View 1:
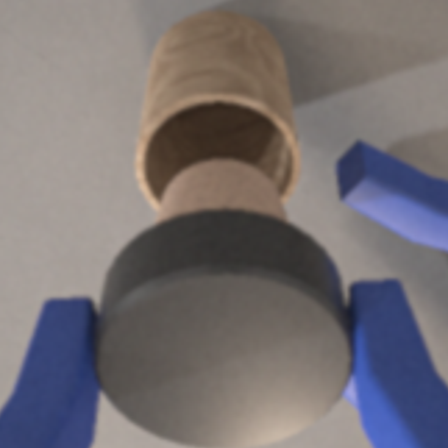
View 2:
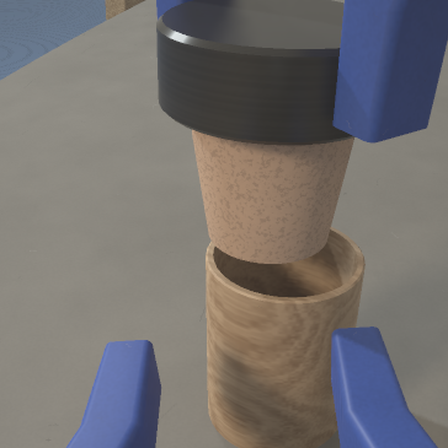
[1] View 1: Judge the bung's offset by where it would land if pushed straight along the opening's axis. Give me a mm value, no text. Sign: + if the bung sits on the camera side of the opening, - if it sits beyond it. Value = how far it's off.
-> -5.5

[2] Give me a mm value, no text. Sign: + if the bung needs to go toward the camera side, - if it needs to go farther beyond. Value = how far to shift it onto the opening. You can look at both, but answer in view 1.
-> 5.5

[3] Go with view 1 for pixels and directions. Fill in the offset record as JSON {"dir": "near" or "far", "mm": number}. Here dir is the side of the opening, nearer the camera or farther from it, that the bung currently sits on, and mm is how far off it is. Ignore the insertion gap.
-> {"dir": "far", "mm": 5.5}
